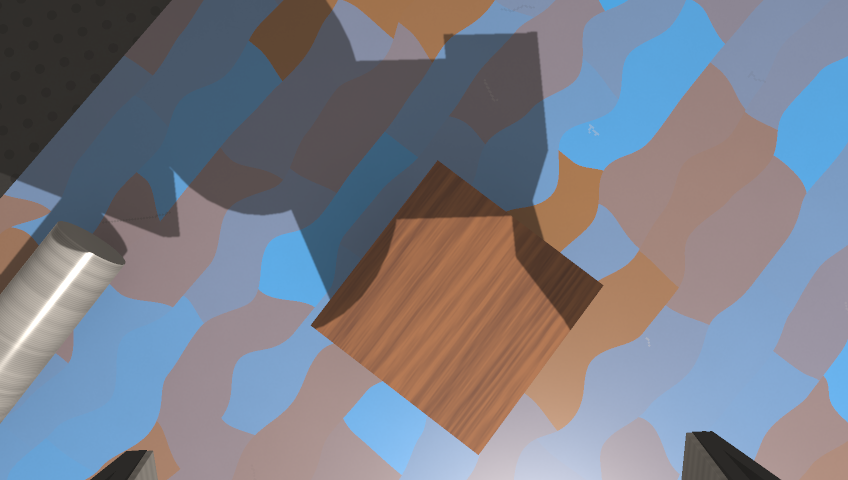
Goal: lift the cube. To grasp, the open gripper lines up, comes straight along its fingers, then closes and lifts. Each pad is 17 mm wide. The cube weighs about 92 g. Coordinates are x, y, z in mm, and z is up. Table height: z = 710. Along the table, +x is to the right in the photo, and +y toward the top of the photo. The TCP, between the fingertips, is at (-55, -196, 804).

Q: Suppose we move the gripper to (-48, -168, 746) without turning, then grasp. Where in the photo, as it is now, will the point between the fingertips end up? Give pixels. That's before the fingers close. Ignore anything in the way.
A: (447, 313)

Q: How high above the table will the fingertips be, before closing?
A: 36 mm

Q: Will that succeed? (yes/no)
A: yes

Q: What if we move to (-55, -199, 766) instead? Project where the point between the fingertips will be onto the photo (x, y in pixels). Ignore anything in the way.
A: (420, 443)

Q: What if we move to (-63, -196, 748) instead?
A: (392, 417)

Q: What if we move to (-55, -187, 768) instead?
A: (421, 396)
